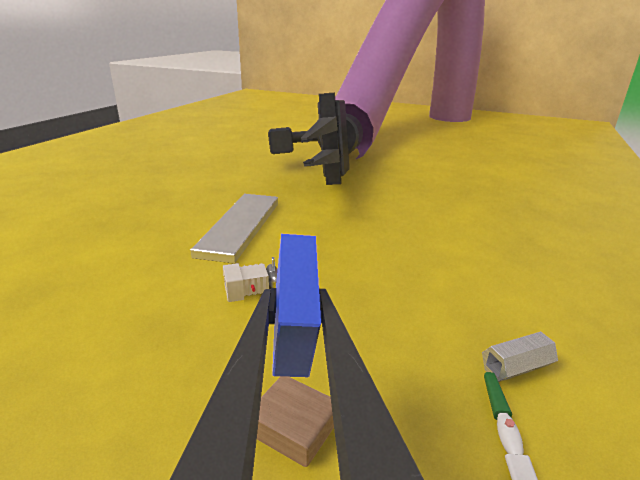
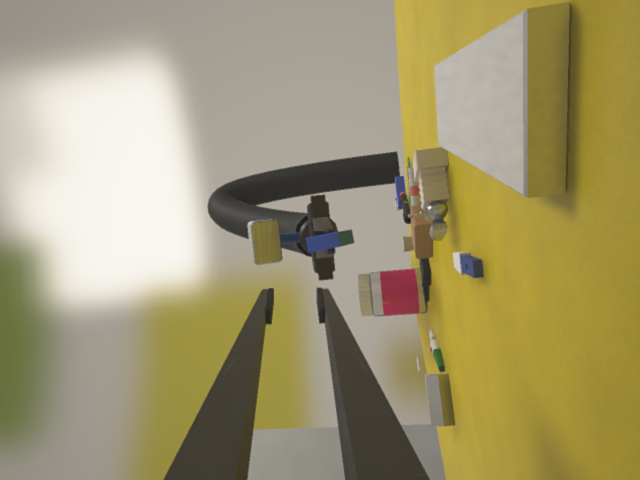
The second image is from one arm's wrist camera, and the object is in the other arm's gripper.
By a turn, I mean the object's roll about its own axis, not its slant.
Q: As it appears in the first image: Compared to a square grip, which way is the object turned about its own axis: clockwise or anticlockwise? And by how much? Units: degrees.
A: clockwise, 5.8°
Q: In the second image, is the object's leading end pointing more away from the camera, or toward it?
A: toward
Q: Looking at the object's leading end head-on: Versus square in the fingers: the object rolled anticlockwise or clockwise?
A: anticlockwise
